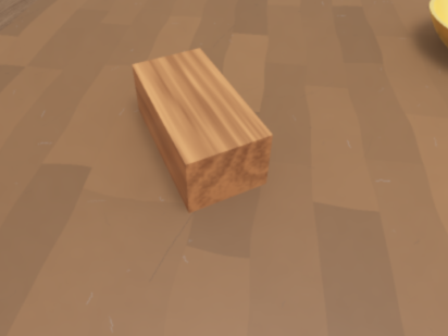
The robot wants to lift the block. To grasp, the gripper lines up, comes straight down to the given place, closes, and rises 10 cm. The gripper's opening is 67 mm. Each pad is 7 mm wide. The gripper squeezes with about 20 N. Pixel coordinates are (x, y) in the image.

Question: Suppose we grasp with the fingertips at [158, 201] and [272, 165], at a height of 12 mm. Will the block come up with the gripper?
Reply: Yes.
